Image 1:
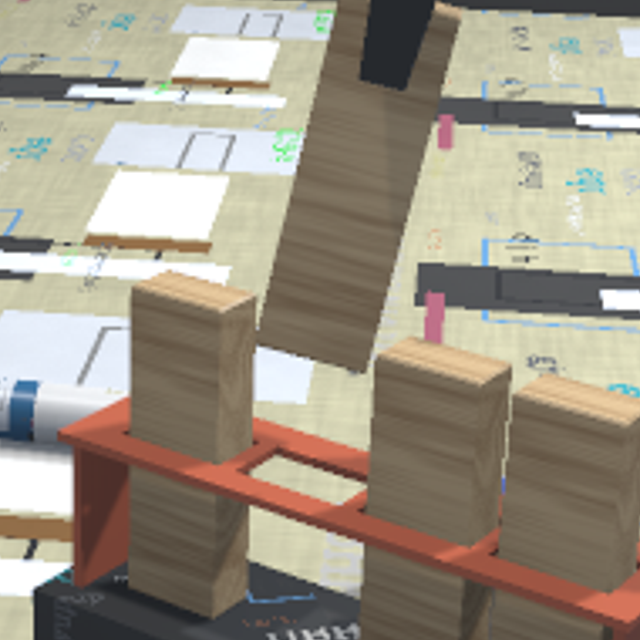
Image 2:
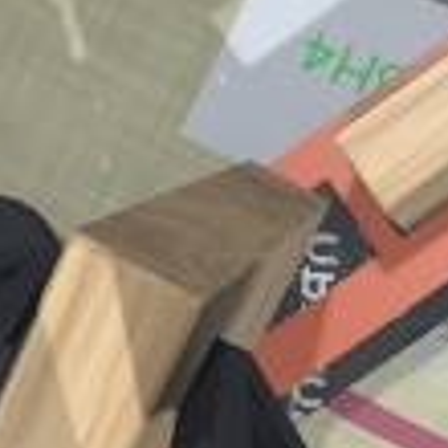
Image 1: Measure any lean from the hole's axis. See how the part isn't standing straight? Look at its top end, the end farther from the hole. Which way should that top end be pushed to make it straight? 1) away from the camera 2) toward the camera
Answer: 2
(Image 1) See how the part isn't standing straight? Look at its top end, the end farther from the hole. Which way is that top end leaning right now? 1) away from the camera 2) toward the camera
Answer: 1
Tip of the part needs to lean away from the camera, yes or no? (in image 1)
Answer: Yes
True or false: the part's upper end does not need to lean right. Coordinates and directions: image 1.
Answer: true
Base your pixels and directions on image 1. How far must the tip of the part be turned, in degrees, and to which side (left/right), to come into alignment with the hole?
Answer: 11 degrees, right
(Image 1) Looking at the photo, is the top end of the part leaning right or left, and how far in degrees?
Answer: Right, 11°
